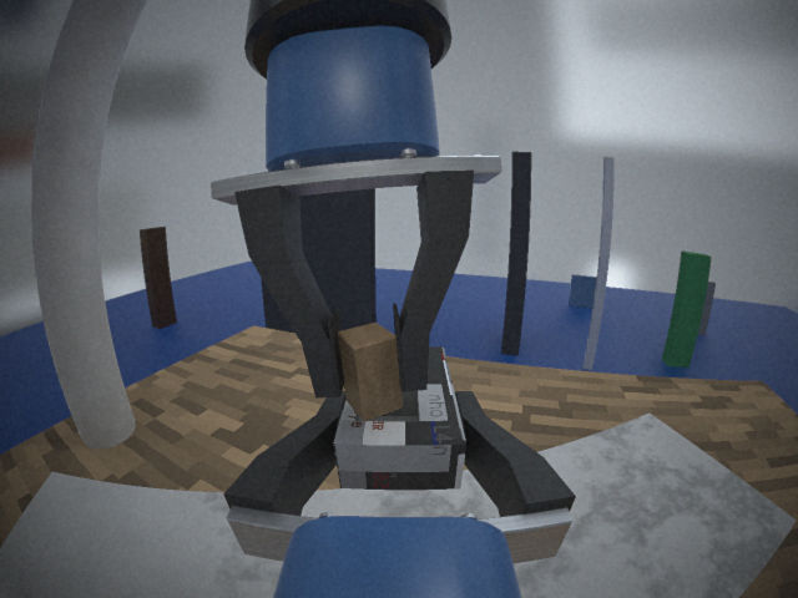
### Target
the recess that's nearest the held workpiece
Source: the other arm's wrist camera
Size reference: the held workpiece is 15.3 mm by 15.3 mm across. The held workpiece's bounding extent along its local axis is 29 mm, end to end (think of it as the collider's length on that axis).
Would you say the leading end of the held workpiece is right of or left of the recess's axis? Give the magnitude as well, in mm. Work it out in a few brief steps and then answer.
Leading end at (374, 405), recess at (388, 403)
Gap along the axis ≈ 3.1 mm
Pushed straight in, it lands at (374, 412)
Its miss has a component of 14.5 px left
Scale that way ≈ 2.69 px/mm
Offset = 14.5 / 2.69 = 5.4 mm
=> 5.4 mm left
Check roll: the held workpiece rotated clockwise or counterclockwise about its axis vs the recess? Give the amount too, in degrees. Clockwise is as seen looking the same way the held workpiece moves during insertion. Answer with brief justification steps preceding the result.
Across its leading end, its midline runs from (356, 411) to (390, 399)
Matched to the recess, that would run from (354, 405) to (393, 405)
So it's rolled about 31° counterclockwise
=> 31° counterclockwise
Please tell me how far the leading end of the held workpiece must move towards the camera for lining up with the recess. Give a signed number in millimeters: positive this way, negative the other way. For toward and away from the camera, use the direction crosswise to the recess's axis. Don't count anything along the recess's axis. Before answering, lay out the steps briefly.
Leading end at (374, 405), recess at (388, 403)
Gap along the axis ≈ 3.1 mm
Pushed straight in, it lands at (374, 412)
Its miss has a component of 8.5 px towards the camera
Scale that way ≈ 1.51 px/mm
Offset = 8.5 / 1.51 = 5.6 mm
=> -5.6
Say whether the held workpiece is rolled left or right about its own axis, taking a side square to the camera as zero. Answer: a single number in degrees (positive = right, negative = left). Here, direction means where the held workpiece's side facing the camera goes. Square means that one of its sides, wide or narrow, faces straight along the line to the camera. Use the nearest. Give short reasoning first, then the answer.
Across its leading end, its midline runs from (356, 411) to (390, 399)
Square to the camera, that would run from (354, 407) to (393, 403)
So it's rolled about 23° right
=> 23
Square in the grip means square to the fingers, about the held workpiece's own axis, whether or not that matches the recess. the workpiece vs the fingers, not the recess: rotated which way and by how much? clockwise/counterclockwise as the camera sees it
counterclockwise, 27°
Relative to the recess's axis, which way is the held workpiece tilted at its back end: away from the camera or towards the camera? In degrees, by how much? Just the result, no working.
1° towards
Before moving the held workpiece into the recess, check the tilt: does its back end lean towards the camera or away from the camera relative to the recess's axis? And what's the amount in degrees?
1° towards
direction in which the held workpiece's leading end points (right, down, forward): [0.05, 0.95, 0.30]
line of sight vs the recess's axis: 56°
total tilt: 3°
